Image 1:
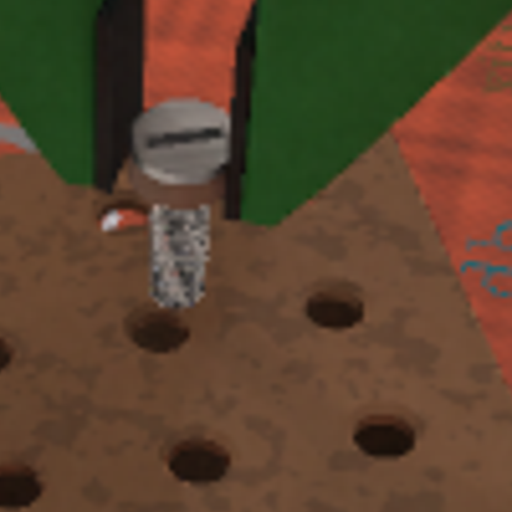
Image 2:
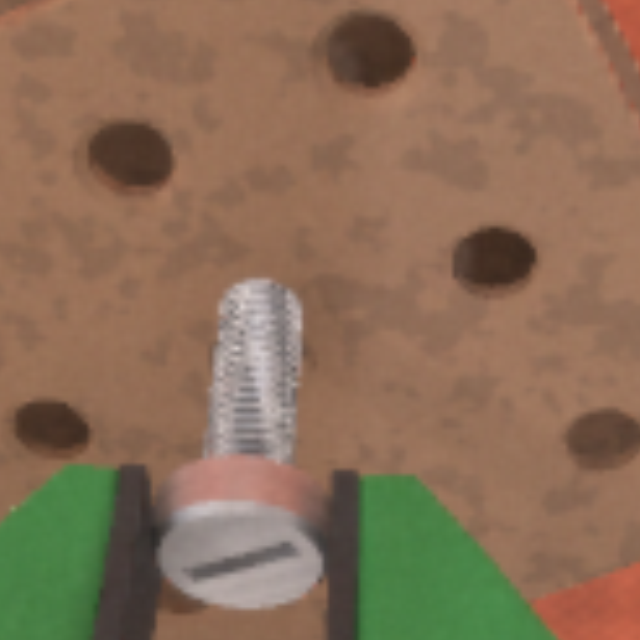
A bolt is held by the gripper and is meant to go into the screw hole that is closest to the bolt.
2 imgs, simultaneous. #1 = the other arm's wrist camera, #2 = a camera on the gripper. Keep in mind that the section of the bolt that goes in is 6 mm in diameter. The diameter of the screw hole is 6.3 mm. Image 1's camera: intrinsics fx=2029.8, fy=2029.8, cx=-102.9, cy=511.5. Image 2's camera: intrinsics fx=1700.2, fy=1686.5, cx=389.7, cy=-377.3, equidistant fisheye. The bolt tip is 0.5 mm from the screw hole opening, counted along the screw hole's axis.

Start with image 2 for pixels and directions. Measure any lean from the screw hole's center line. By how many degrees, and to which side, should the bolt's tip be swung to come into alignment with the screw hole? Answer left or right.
4 degrees, right
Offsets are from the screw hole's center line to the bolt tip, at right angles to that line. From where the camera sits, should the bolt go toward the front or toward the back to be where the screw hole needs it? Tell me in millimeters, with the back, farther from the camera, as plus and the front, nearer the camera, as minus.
+6 mm
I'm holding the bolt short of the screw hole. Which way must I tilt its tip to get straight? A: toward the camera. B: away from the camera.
B
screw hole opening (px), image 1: (160, 326)
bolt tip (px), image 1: (176, 289)
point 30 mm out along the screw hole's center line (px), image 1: (169, 100)
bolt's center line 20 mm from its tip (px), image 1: (183, 165)
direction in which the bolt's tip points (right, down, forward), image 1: [0.08, 0.53, 0.84]
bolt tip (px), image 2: (261, 306)
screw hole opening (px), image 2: (261, 362)
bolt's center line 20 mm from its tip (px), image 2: (244, 512)
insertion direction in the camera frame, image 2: [0.04, -0.20, 0.98]
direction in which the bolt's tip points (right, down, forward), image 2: [0.00, -0.35, 0.94]
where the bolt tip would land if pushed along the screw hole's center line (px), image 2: (262, 302)
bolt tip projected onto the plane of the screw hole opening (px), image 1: (176, 292)
